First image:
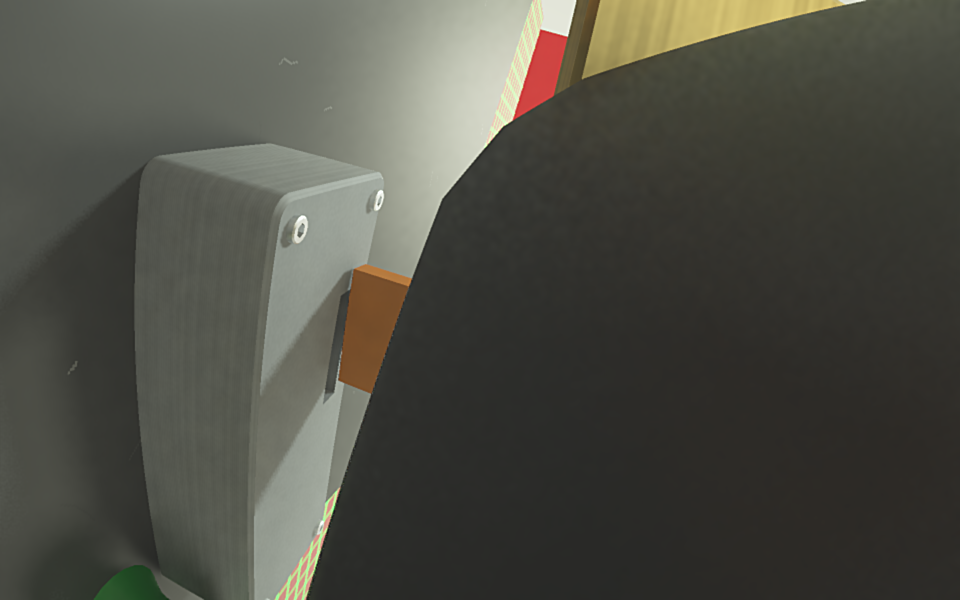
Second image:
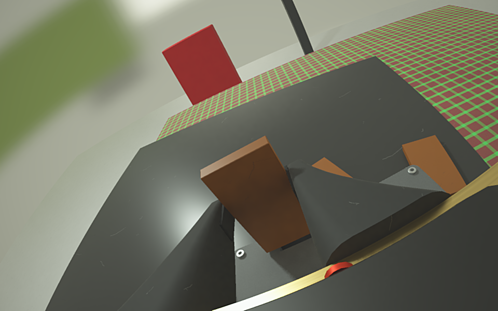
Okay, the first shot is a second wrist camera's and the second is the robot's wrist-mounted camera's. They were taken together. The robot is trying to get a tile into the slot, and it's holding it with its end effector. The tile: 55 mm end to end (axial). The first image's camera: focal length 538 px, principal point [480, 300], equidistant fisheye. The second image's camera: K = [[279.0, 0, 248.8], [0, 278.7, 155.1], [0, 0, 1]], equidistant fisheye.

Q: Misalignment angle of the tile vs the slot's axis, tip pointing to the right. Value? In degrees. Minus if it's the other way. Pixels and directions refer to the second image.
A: 3
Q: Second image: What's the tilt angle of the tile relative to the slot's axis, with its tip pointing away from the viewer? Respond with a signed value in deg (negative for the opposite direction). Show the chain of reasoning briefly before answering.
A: Tip at [290, 237]
50 mm back along its center line: [239, 166]
If it were straight, that would be at [244, 155]
The difference has a component of 6.8 px toward the viewer
At about 1.4 px/mm, that's 6.8 / 1.4 = 4.9 mm
Its back end leans asin(4.9 / 50) = 6° that way, so its tip points away from the viewer
=> 6
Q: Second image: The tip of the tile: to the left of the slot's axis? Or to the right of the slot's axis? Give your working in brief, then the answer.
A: Tip at [290, 237], slot at [305, 234]
Gap along the axis ≈ 2.0 mm
Pushed straight in, it lands at [292, 240]
Its miss has a component of 14.2 px to the left
Scale that way ≈ 2.14 px/mm
Offset = 14.2 / 2.14 = 6.6 mm
=> Left
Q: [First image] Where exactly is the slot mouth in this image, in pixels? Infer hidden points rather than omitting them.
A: [336, 347]
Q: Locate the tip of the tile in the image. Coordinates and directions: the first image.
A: [350, 323]
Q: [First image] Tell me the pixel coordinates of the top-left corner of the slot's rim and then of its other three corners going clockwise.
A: [340, 295], [353, 287], [334, 392], [322, 405]
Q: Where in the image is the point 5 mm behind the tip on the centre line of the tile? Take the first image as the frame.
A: [370, 330]
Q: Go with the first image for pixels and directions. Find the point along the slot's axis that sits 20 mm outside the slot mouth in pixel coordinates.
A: [421, 378]
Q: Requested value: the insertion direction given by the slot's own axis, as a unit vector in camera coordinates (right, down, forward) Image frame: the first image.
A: [-0.95, -0.31, 0.09]
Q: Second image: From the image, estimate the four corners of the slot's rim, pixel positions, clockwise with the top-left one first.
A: [277, 241], [329, 217], [334, 226], [280, 251]
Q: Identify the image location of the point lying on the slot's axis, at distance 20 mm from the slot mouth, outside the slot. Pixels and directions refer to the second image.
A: [291, 207]
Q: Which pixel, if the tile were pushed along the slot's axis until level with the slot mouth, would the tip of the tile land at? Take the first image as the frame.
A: [342, 320]
